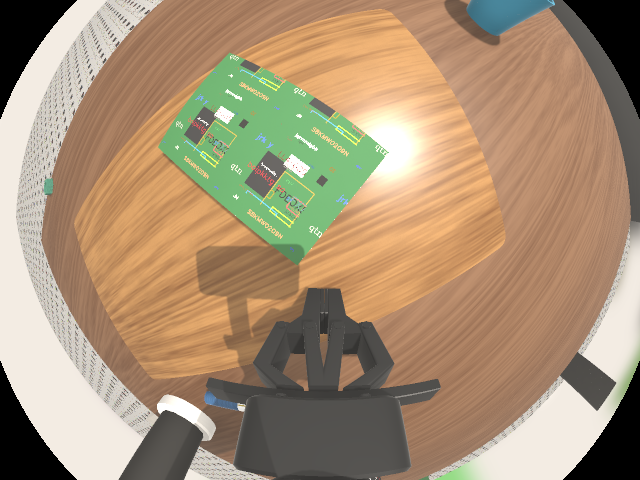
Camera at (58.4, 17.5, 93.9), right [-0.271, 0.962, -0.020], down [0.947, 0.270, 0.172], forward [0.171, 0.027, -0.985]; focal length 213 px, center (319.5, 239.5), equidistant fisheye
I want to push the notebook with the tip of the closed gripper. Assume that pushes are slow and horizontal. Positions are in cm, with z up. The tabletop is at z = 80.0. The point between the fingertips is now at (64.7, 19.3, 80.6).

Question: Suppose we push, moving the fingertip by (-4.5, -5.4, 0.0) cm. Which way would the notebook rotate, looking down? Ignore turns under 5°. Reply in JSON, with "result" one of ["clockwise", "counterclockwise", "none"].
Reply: {"result": "clockwise"}

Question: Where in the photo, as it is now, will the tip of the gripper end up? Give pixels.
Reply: (263, 214)

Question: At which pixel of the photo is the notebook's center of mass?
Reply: (257, 142)

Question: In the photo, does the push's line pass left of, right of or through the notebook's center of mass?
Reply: Left of it

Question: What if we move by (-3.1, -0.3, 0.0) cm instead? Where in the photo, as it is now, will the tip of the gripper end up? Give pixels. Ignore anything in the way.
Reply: (332, 256)

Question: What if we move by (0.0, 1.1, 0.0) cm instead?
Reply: (340, 303)
